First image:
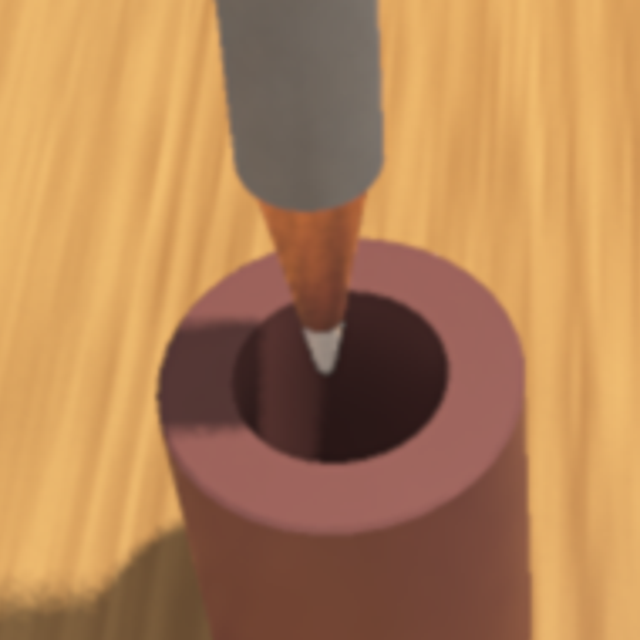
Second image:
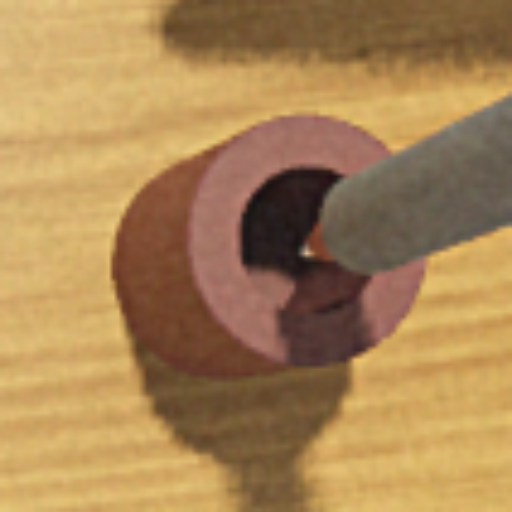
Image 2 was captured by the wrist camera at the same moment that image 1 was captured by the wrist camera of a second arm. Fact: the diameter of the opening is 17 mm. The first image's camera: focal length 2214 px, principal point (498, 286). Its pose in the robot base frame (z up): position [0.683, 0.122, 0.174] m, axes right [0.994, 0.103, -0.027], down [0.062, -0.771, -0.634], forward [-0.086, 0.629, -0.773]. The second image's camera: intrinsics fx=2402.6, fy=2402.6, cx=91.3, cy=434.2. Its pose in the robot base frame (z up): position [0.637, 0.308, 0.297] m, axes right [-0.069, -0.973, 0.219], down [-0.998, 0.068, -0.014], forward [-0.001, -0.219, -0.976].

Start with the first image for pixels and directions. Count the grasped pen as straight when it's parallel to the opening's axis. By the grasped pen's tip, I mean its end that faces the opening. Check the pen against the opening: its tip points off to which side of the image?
Left
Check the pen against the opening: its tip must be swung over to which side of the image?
Right
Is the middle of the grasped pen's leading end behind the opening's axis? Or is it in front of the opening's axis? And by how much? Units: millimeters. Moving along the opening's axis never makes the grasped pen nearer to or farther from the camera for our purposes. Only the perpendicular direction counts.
0.9 mm behind
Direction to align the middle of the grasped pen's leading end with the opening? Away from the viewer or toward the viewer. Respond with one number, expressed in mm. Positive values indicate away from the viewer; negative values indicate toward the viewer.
-0.9
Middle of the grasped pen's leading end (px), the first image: (325, 366)
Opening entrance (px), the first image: (340, 374)
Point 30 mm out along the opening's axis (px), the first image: (303, 104)
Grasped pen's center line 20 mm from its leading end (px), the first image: (311, 189)
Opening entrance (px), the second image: (310, 240)
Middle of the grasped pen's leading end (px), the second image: (306, 251)
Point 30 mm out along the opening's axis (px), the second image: (401, 212)
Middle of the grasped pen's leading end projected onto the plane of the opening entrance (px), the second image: (305, 251)
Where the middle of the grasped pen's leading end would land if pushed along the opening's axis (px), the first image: (325, 367)
